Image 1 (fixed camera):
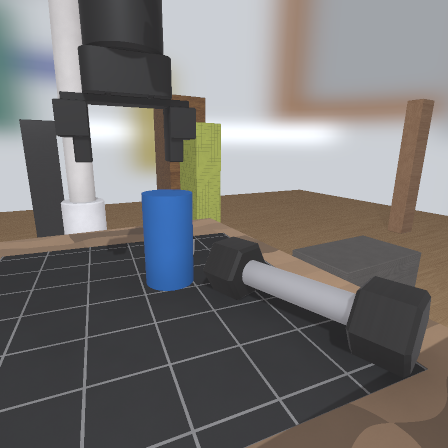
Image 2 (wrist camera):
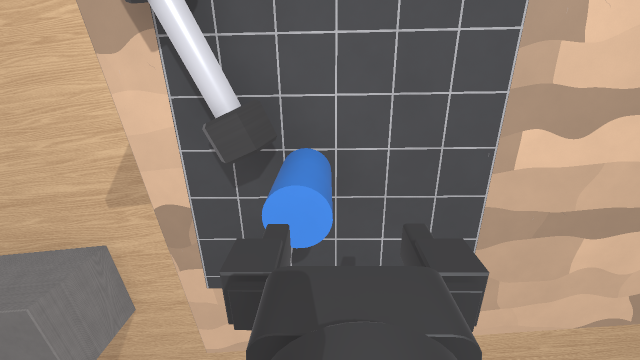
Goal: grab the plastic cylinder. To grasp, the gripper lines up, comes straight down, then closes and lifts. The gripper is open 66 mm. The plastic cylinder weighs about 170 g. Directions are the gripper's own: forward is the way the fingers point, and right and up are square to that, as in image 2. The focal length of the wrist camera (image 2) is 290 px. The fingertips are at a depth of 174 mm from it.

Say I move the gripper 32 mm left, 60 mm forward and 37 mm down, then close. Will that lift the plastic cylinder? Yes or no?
No
